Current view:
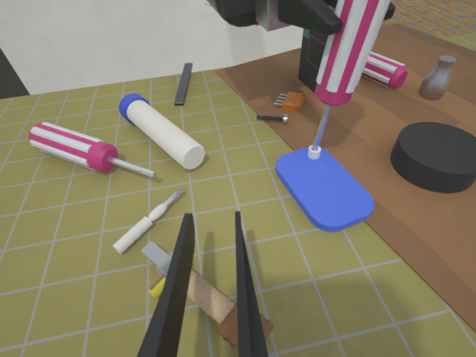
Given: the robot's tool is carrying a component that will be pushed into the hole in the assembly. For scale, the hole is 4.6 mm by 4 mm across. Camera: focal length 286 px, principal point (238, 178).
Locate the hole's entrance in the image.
(314, 148)
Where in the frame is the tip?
(314, 148)
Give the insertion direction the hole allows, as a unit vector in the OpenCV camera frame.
[0.05, 0.69, 0.72]
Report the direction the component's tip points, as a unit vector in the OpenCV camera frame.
[-0.05, 0.67, 0.74]
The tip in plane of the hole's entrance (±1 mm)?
Yes
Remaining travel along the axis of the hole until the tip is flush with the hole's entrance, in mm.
0.3 mm
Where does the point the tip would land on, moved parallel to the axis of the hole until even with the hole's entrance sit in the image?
(314, 148)
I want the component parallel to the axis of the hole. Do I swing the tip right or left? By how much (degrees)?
Right, 5.9 deg
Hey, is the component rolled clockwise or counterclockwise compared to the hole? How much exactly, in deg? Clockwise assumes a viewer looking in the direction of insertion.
Unclear from this view: somewhere between 20.0 deg clockwise and 39.0 deg counterclockwise. I'd look again from closer, or from another side.
